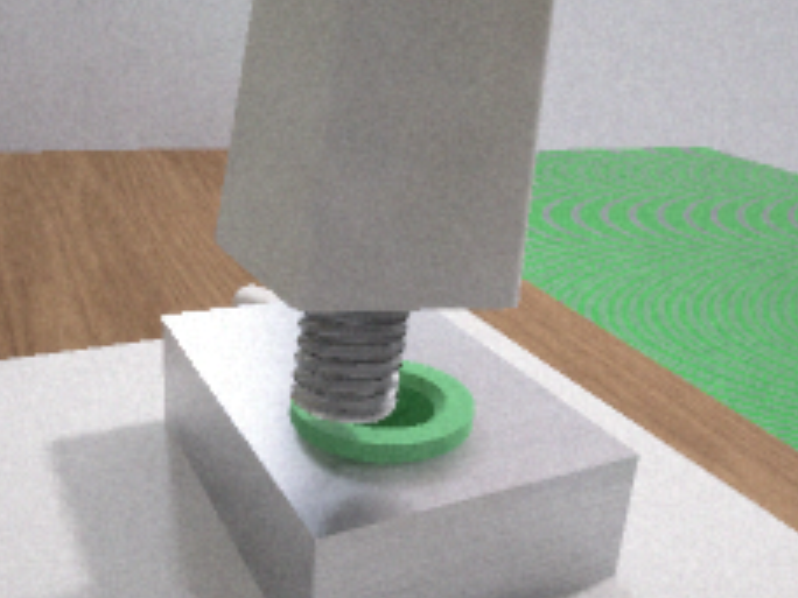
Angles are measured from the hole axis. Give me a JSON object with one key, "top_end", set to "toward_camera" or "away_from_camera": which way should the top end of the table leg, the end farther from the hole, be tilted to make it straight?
{"top_end": "toward_camera"}

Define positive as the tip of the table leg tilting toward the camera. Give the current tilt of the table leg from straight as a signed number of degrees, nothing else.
5

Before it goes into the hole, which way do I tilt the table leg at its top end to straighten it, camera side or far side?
Camera side

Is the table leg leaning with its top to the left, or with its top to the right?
Top to the right

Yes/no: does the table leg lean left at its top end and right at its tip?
no

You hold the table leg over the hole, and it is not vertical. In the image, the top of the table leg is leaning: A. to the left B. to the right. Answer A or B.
B

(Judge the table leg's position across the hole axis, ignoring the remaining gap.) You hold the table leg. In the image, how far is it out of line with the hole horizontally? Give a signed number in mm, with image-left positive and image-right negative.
+6 mm

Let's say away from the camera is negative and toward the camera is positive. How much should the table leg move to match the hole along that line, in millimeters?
-13 mm

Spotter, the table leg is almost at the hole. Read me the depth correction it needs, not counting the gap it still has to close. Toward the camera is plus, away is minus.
-13 mm
